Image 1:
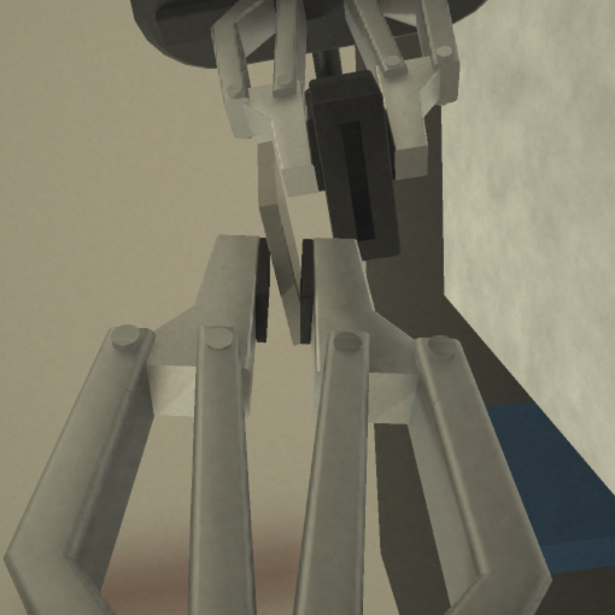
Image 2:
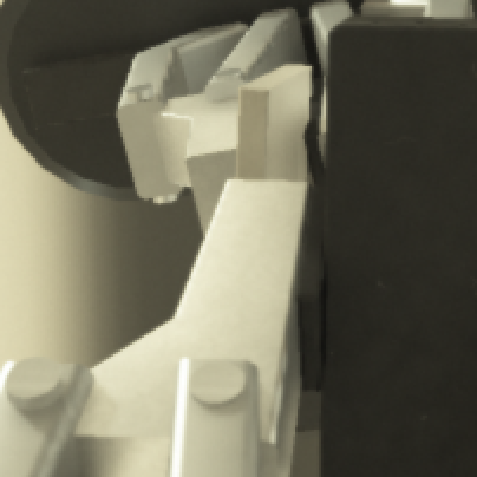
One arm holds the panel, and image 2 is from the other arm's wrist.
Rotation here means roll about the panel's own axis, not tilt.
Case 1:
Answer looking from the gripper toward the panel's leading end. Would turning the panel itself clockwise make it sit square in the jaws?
Yes

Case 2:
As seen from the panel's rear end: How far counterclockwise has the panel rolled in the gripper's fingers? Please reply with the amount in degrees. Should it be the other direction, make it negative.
+13

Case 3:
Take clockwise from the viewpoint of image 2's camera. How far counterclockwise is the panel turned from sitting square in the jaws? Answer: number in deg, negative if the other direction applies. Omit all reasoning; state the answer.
-13
